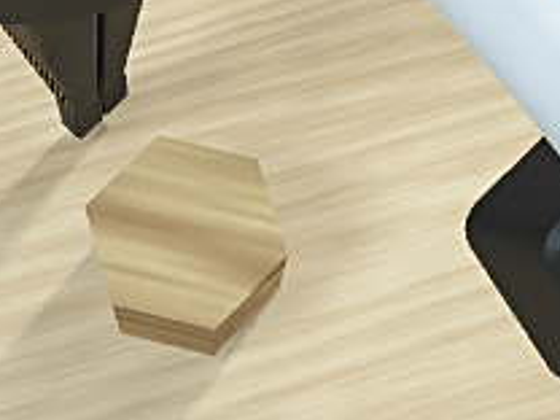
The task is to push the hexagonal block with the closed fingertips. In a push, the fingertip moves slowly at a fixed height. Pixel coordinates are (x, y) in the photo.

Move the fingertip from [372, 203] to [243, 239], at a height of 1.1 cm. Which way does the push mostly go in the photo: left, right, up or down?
left

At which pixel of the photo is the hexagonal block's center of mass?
[186, 249]

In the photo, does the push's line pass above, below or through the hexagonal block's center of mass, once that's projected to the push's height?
Through it

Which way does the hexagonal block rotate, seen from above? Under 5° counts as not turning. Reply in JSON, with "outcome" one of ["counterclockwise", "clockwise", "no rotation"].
{"outcome": "no rotation"}
